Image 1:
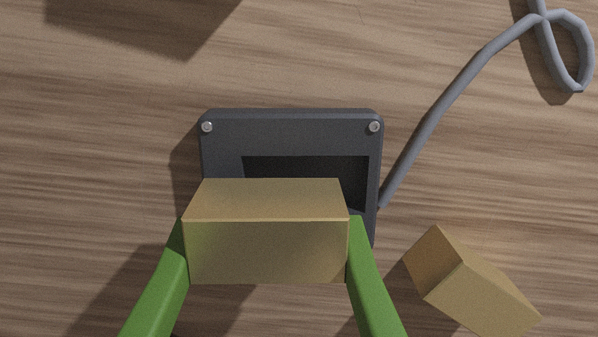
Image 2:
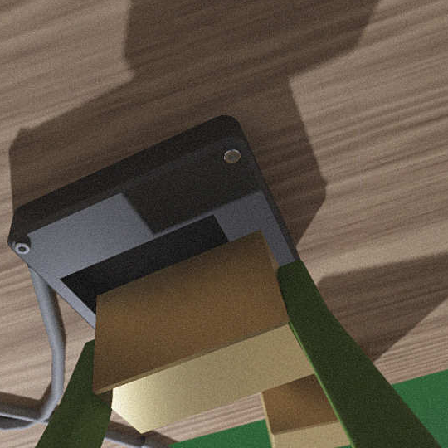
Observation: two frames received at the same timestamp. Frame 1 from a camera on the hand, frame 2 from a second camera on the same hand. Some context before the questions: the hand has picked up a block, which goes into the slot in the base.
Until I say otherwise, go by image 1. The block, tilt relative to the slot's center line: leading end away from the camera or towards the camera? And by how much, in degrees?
1° towards
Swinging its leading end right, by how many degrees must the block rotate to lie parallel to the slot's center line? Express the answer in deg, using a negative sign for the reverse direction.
0
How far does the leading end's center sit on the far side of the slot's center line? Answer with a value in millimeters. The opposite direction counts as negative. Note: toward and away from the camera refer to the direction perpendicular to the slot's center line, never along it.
3.1
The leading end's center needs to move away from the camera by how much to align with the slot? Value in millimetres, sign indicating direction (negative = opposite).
-3.1
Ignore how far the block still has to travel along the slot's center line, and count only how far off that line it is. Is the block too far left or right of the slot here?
left
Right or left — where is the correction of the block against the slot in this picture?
Right
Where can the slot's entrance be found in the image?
(305, 185)
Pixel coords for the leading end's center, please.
(272, 205)
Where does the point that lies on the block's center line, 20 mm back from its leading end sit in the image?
(269, 229)
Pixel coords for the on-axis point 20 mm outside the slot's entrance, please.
(306, 203)
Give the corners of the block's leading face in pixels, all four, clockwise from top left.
(206, 179), (335, 178), (333, 230), (211, 231)
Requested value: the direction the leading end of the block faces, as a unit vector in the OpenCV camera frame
[-0.02, -0.37, 0.93]
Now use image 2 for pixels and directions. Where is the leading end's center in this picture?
(193, 286)
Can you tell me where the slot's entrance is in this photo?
(154, 273)
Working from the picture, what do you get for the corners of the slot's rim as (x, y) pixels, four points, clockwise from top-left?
(59, 278), (213, 214), (244, 267), (103, 323)
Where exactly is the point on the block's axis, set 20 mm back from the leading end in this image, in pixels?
(201, 335)
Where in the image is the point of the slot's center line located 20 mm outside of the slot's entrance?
(157, 316)
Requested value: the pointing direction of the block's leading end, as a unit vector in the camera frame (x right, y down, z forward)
[-0.12, -0.63, 0.77]
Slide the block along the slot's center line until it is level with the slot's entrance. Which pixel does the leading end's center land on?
(188, 253)
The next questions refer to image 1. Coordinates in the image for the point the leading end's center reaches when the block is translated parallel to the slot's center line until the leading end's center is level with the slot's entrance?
(273, 190)
